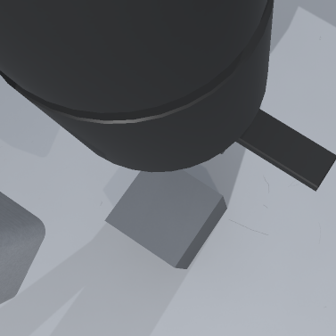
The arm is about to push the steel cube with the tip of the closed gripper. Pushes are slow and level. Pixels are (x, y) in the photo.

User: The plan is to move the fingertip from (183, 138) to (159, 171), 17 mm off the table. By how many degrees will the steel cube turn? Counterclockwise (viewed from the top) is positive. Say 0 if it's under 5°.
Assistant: 6
